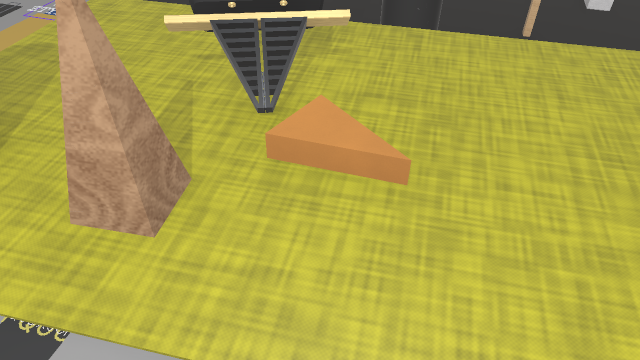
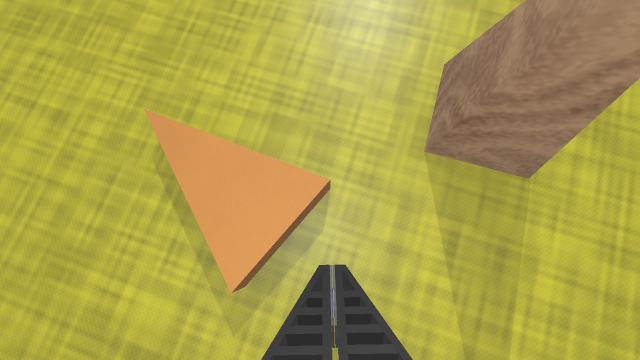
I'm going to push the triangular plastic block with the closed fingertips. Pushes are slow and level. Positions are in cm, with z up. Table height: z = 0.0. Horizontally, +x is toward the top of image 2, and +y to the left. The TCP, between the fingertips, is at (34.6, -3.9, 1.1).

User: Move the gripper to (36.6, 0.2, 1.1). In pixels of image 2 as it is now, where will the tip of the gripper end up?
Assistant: (237, 227)

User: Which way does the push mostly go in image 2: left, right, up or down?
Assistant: left

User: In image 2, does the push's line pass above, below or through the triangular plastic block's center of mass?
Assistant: Below it

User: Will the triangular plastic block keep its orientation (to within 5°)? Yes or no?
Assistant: No
